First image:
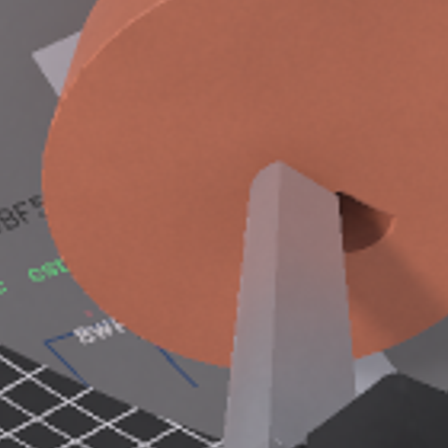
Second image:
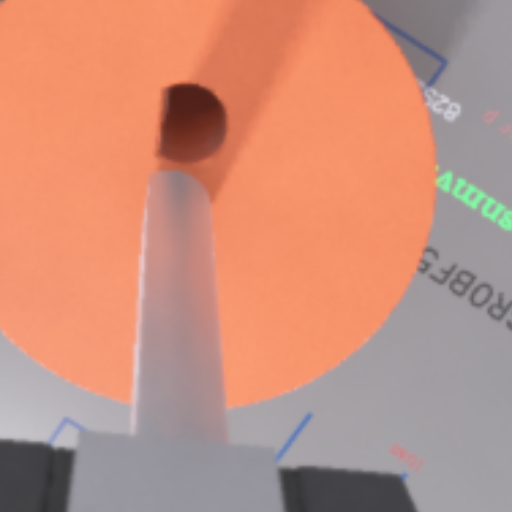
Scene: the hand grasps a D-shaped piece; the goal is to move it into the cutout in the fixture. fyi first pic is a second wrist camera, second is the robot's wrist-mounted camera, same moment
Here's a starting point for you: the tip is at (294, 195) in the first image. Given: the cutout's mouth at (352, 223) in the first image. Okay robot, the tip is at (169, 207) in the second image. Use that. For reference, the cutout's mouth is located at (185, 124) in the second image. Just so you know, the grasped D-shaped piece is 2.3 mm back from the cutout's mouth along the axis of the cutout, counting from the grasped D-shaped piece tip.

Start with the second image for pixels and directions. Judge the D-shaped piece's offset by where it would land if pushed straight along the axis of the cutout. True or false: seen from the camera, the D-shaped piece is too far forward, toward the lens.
False
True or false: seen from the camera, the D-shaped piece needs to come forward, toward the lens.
True
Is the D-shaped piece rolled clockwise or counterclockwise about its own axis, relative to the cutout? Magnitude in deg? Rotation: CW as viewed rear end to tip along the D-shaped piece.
0 degrees
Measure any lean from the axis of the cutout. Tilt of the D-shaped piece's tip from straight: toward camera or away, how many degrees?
Toward, 7°
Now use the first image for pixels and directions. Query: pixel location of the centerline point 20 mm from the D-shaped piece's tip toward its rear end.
(293, 291)
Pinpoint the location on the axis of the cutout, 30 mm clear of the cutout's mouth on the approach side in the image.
(410, 374)
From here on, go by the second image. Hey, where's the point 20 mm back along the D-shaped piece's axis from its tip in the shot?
(168, 297)
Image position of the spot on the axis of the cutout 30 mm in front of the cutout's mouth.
(173, 210)
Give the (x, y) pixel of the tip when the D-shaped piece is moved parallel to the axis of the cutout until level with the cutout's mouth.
(170, 201)
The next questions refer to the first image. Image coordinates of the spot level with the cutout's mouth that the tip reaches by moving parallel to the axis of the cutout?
(291, 185)
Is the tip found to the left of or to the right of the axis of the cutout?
Left
